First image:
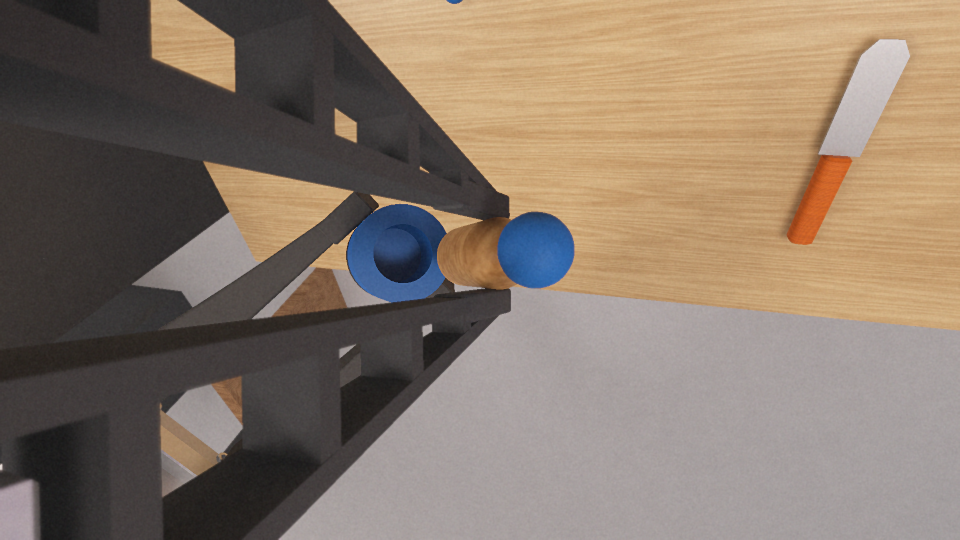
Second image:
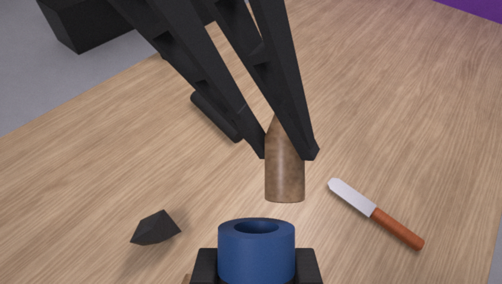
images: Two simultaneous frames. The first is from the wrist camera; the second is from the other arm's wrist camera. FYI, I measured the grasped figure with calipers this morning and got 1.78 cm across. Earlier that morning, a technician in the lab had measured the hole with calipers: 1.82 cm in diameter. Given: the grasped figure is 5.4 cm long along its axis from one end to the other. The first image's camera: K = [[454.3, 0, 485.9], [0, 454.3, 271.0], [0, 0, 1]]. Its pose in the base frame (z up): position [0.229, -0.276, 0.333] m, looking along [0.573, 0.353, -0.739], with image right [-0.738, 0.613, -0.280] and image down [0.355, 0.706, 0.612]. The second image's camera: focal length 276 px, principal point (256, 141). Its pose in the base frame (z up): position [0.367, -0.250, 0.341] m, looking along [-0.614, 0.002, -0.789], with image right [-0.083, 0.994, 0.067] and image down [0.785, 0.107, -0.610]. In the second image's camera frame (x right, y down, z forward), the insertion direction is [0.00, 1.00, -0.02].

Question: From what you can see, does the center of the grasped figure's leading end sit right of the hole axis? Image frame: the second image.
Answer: yes
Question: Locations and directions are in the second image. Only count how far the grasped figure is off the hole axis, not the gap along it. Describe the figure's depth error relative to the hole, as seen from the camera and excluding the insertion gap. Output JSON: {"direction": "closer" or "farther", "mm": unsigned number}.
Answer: {"direction": "farther", "mm": 12}
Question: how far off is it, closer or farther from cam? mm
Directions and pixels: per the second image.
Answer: farther, 12 mm
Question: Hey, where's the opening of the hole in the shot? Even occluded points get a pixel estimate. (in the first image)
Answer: (403, 253)
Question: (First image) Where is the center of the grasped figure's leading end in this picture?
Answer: (464, 256)
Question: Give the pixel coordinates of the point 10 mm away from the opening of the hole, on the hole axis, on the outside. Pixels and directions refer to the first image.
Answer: (410, 252)
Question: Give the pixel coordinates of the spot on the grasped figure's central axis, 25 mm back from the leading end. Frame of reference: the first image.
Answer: (496, 253)
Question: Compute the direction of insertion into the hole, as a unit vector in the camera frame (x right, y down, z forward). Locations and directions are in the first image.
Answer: [-0.36, 0.00, 0.93]
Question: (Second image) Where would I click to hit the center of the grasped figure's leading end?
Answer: (284, 199)
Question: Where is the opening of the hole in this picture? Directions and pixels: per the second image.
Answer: (256, 226)
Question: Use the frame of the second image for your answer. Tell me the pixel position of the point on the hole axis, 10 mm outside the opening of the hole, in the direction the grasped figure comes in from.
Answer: (256, 201)
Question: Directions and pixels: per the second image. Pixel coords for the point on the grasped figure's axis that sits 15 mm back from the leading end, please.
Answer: (284, 165)
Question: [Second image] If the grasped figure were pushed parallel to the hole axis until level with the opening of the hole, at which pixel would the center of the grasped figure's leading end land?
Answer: (284, 219)
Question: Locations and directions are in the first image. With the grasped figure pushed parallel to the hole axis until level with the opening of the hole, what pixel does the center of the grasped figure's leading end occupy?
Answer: (456, 257)
